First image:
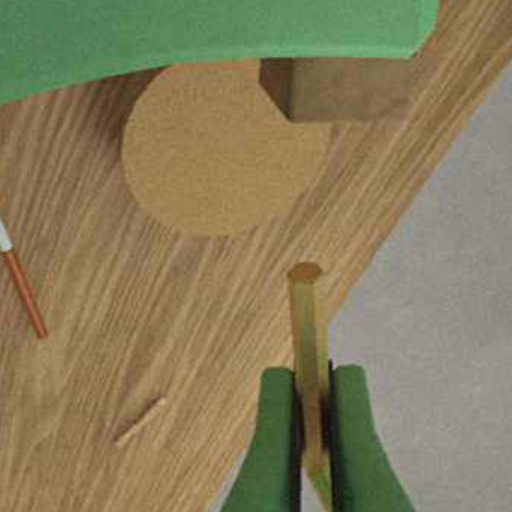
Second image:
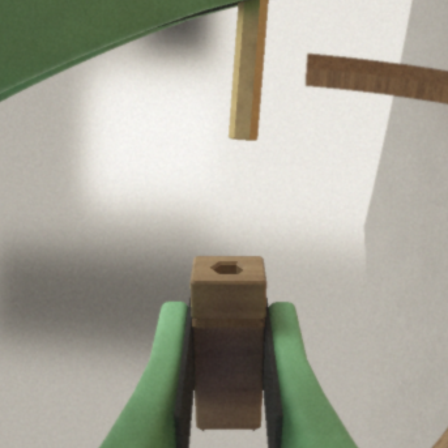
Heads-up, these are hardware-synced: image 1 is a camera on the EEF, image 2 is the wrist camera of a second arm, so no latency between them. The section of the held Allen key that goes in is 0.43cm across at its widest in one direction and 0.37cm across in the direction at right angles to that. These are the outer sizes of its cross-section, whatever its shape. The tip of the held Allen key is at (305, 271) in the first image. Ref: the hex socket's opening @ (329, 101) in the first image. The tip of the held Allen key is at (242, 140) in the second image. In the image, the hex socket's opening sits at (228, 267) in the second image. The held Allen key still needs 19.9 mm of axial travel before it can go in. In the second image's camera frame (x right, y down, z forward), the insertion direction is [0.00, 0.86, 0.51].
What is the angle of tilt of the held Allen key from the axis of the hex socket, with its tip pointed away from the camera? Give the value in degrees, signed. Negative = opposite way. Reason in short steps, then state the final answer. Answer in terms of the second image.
If it were straight, the held Allen key would be seen about 80° from end-on
It's seen about 88° from end-on
Its back end leans 88 - 80 = 8° further from the camera, so its tip points nearer to the camera
Final answer: -8
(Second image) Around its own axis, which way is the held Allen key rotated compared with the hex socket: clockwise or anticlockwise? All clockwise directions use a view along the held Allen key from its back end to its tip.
Clockwise
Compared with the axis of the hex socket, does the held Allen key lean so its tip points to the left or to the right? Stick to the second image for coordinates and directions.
Left
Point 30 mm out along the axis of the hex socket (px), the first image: (306, 353)
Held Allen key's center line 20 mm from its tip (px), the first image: (312, 390)
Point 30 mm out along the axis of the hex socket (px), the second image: (228, 69)
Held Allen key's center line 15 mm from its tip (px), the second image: (250, 36)
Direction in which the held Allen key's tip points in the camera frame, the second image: [-0.07, 0.92, 0.39]
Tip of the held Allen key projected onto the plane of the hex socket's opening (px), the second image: (241, 267)
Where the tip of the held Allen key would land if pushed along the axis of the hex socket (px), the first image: (320, 94)
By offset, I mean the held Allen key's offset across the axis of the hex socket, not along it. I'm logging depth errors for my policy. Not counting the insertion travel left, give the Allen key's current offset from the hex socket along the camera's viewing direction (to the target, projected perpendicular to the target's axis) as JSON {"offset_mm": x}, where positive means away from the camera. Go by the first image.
{"offset_mm": 1.9}
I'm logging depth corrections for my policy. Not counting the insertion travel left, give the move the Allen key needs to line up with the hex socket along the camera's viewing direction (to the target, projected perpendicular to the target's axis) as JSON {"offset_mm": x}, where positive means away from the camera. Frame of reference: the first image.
{"offset_mm": -1.9}
